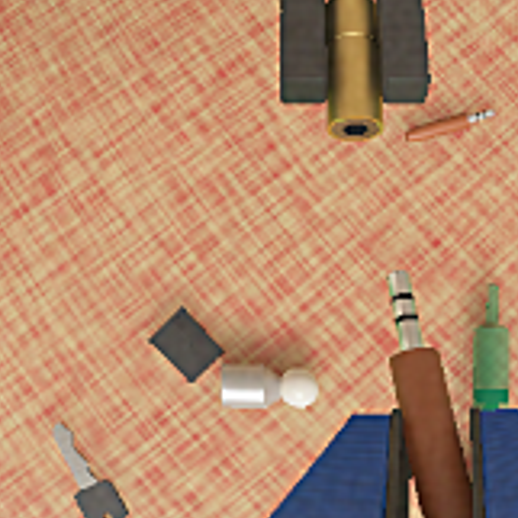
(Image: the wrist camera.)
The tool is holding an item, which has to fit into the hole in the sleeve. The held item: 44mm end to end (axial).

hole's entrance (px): (355, 129)
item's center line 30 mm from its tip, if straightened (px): (419, 468)
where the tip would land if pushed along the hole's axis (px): (386, 138)
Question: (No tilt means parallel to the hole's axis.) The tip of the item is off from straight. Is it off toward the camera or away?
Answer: away
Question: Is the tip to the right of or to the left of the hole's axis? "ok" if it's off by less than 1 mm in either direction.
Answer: right
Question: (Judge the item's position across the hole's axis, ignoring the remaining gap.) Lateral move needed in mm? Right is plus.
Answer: -5 mm
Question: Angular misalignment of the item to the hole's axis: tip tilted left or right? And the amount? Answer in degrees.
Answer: left, 5 degrees
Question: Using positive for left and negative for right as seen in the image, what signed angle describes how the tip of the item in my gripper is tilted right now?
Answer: 5°
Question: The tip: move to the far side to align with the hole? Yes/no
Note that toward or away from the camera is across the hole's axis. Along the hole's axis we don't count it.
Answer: no
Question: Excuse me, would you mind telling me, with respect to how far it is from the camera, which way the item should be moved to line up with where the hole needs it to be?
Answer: Nearer the camera
